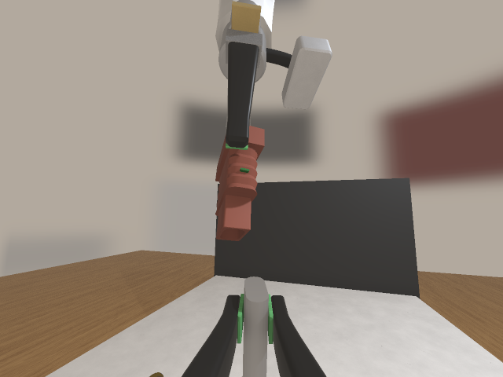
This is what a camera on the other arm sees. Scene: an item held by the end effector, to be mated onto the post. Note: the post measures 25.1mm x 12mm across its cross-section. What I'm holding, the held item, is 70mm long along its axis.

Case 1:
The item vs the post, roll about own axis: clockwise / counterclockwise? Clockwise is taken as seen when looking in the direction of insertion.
counterclockwise
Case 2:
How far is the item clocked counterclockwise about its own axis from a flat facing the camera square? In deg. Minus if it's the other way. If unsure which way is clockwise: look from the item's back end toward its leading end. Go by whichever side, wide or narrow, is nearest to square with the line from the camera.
11
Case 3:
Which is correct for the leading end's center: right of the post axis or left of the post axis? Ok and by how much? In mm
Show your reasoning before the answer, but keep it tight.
Leading end at (231, 234), post at (255, 288)
Gap along the axis ≈ 23.6 mm
Pushed straight on, it lands at (231, 269)
Its miss has a component of 24.4 px left
Scale that way ≈ 1.64 px/mm
Offset = 24.4 / 1.64 = 14.9 mm
=> 14.9 mm left
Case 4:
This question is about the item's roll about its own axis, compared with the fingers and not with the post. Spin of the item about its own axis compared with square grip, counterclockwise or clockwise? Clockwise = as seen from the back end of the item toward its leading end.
counterclockwise
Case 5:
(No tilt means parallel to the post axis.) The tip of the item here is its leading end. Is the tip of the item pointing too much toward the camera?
Yes
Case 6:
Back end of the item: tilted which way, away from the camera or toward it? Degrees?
Away from the camera, 33°
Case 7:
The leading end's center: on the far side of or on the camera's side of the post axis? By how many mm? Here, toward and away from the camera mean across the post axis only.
21.6 mm to the far side
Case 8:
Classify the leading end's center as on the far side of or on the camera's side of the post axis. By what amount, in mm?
21.6 mm to the far side
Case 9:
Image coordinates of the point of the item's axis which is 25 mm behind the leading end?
(234, 200)
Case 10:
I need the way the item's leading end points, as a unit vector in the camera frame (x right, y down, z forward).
[-0.01, 0.88, -0.47]
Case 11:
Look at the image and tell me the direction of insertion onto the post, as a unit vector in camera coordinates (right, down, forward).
[-0.02, 1.00, 0.08]
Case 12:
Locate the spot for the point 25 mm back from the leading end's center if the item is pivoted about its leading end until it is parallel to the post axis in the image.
(232, 196)
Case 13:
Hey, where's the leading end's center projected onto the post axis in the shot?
(256, 246)
